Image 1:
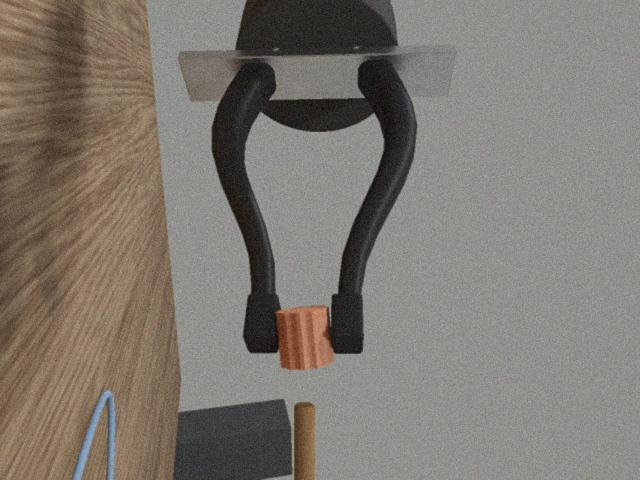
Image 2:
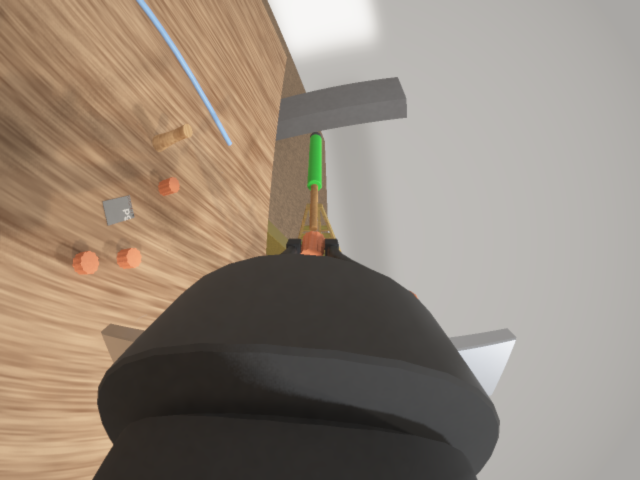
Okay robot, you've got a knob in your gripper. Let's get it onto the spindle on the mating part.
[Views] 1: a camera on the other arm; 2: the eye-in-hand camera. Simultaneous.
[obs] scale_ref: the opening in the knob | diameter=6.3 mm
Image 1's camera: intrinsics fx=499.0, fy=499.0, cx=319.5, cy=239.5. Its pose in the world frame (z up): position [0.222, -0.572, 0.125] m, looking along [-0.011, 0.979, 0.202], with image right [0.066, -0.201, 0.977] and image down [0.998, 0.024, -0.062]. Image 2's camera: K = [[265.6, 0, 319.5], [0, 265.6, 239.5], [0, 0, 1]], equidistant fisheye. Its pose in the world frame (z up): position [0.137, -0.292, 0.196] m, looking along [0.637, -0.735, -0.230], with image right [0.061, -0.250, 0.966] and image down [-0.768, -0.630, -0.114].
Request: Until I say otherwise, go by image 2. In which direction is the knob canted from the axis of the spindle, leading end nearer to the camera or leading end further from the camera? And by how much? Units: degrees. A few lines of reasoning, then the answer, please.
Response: If it were straight, the knob would be seen about 50° from end-on
It's seen about 50° from end-on
Its rear end leans 50 - 50 = 0°
Final answer: 0°
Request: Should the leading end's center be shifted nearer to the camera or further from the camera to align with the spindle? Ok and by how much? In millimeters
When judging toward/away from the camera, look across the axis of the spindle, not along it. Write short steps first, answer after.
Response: Image 2: leading end at [314, 238], spindle at [313, 228]
Image 1: leading end at [307, 363], spindle at [304, 404]
Let g be the gap along the axis, d the offset away from image 2's camera, and s the offset to the right in image 2
s ≈ 0.7 mm
In image 2 it looks 6.7 mm out along the axis: 0.74 g + 0.68 d = 6.7
In image 1 it looks 11.4 mm out along the axis: 0.95 g - 0.3 d - 0.03 s = 11.4
Solving: g = 11.3 mm, d = -2.4 mm
Final answer: Further, 2.4 mm
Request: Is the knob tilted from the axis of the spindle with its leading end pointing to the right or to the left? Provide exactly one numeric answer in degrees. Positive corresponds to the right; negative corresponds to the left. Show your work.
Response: Leading end at [314, 238]
10 mm back along its center line: [312, 249]
If it were straight, that would be at [313, 249]
The difference has a component of 1.4 px to the left
At about 1.48 px/mm, that's 1.4 / 1.48 = 0.9 mm
Its rear end leans asin(0.9 / 10) = 5° that way, so its leading end points to the right
Final answer: 5
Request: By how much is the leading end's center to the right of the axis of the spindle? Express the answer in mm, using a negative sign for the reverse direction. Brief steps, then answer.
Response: Leading end at [314, 238], spindle at [313, 228]
Gap along the axis ≈ 11.2 mm
Pushed straight on, it lands at [314, 226]
Its miss has a component of 1.0 px to the right
Scale that way ≈ 1.37 px/mm
Offset = 1.0 / 1.37 = 0.7 mm
Final answer: 0.7
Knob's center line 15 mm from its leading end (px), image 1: [302, 312]
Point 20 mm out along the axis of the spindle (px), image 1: [303, 334]
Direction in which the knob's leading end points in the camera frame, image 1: [0.10, 0.99, -0.02]
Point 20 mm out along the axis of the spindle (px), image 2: [312, 250]
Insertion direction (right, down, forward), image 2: [0.00, -0.76, 0.64]
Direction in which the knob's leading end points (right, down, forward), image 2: [0.09, -0.76, 0.64]
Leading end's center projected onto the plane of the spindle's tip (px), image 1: [307, 402]
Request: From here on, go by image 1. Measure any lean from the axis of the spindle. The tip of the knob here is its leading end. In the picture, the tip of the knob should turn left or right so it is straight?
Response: left
